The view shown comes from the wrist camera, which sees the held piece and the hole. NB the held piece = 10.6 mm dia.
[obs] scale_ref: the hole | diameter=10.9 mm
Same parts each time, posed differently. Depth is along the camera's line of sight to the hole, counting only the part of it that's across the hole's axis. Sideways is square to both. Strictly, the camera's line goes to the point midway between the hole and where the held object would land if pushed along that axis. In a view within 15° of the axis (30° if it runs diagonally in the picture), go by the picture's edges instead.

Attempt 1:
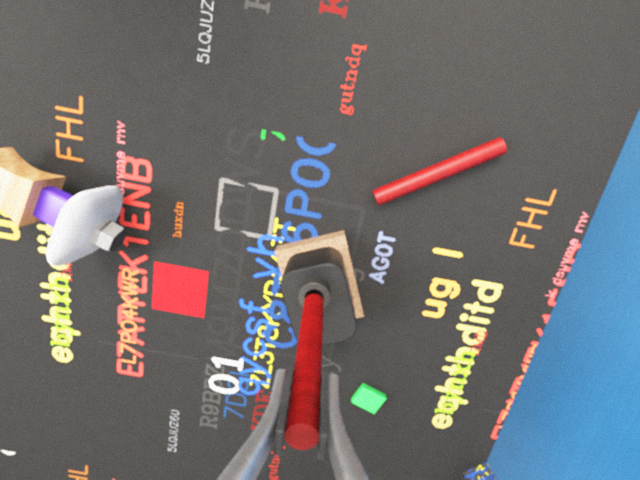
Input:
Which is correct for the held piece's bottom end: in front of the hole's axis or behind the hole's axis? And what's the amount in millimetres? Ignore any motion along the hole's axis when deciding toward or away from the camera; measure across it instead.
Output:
0.0 mm
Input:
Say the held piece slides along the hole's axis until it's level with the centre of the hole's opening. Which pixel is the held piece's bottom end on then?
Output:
(314, 298)

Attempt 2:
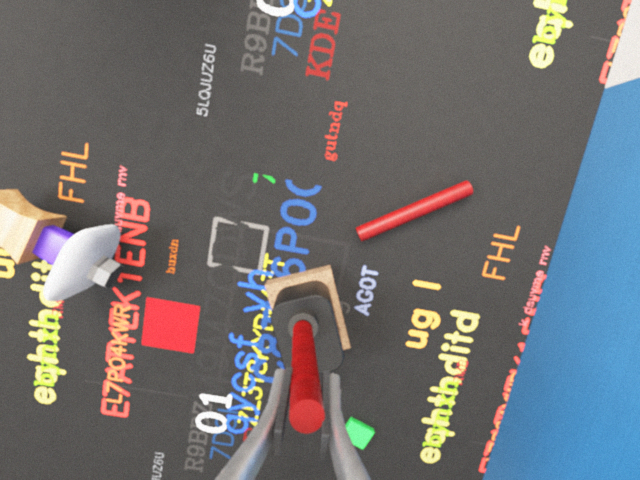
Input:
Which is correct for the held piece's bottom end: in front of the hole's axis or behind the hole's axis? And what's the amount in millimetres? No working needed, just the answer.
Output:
In front, 4.6 mm
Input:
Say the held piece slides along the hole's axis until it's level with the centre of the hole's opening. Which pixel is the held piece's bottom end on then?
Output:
(303, 320)

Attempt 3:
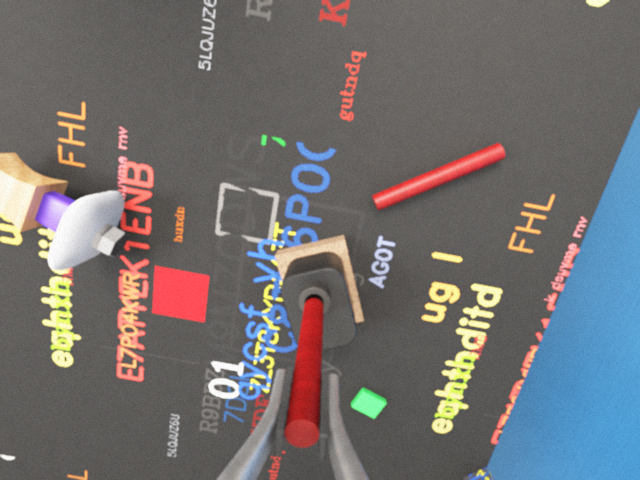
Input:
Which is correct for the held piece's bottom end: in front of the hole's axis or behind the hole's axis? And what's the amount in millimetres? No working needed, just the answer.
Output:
0.0 mm
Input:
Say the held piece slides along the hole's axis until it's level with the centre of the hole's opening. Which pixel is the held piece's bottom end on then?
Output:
(314, 302)

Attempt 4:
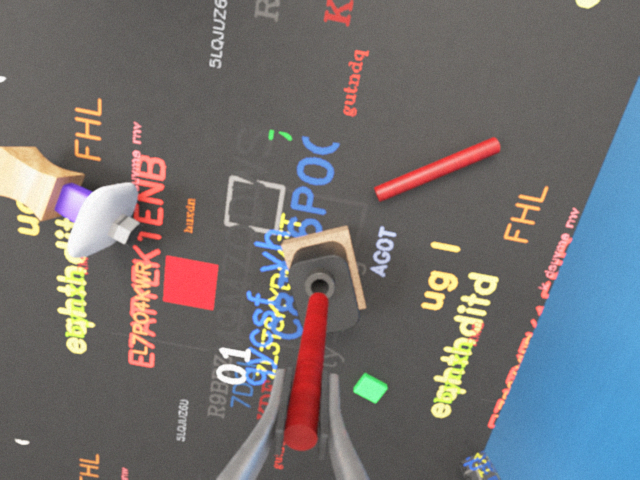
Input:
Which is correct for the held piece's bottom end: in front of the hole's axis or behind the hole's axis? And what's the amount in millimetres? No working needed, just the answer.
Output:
Behind, 0.1 mm
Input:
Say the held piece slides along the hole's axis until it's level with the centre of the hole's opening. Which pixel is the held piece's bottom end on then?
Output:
(319, 287)

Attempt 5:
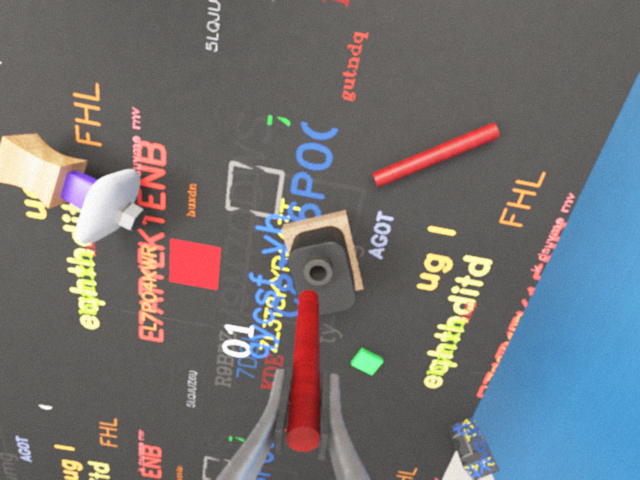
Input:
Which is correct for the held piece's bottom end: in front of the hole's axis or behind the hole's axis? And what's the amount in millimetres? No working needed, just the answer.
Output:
Behind, 0.6 mm
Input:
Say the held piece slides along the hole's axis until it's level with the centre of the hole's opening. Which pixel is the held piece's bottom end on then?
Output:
(311, 273)

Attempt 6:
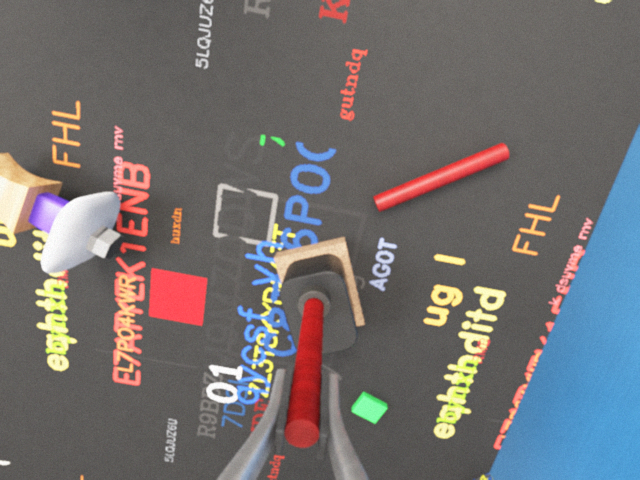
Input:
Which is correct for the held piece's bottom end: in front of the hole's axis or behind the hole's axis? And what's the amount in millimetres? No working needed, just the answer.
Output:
0.0 mm
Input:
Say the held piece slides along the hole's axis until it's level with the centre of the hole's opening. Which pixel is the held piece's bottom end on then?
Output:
(314, 306)

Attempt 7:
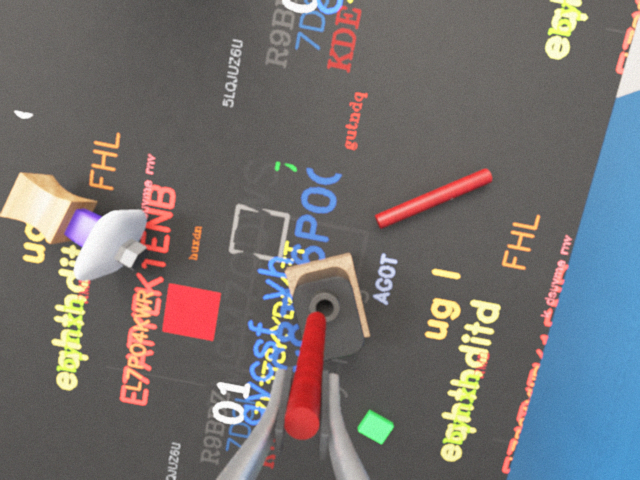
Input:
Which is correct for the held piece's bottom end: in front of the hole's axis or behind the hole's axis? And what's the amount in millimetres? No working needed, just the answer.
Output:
Behind, 2.5 mm
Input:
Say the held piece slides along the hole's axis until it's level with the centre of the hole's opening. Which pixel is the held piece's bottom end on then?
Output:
(317, 312)

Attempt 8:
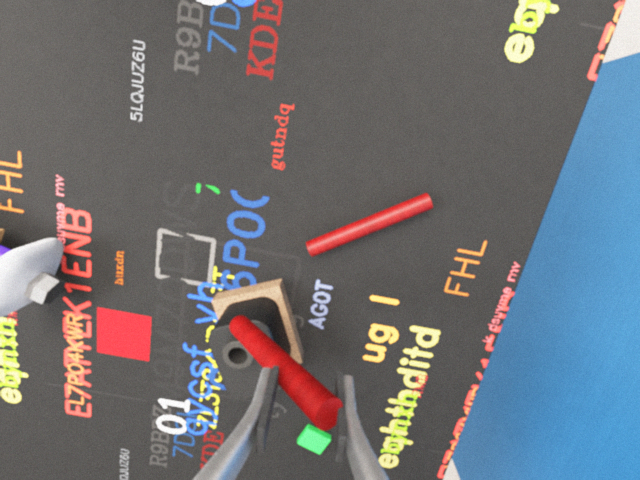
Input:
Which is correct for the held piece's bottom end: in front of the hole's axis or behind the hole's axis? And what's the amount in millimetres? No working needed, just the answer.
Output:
In front, 24.0 mm
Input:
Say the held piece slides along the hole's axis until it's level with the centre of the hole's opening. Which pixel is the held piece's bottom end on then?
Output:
(243, 316)
